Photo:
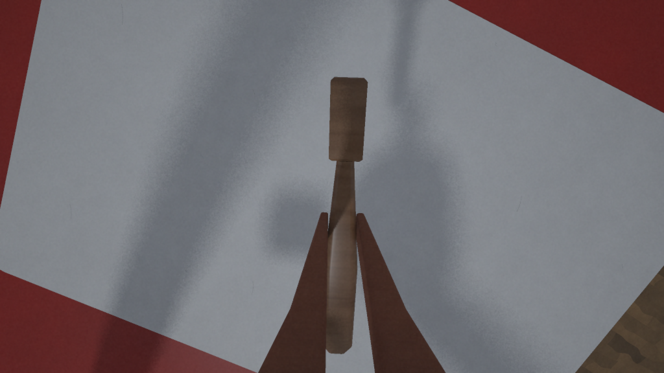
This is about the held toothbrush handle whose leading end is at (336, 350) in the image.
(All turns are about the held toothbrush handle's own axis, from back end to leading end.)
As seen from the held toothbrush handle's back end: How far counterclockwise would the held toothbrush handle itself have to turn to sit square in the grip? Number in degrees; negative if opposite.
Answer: +2.2
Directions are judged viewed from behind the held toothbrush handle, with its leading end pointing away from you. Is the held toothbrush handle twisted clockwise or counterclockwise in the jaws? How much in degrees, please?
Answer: Clockwise, 2.2°
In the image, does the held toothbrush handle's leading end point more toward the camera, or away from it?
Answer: Away
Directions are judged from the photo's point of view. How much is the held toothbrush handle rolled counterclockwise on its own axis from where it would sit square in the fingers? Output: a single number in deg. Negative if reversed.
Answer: -2.2
